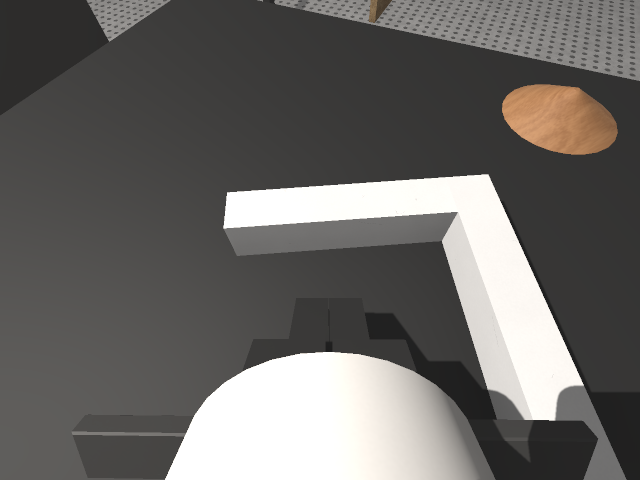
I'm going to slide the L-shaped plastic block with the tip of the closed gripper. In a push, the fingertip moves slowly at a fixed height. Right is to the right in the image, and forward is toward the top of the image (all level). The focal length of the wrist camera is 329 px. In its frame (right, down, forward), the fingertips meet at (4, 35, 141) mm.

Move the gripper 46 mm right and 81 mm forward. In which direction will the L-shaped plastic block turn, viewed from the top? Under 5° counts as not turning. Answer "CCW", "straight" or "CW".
CW

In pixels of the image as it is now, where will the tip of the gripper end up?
(408, 176)

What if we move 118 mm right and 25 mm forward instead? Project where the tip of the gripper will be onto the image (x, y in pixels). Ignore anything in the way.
(583, 265)
